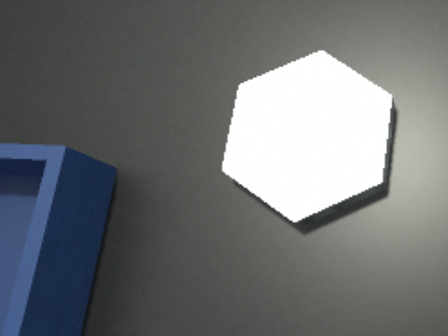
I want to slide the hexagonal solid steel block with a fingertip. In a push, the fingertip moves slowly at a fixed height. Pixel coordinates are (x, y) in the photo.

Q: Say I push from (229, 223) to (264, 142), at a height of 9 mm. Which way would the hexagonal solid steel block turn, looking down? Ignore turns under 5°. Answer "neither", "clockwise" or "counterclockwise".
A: clockwise

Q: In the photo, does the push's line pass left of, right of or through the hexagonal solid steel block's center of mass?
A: Left of it

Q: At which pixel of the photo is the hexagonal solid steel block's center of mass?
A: (312, 136)

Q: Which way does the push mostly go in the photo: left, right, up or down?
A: up
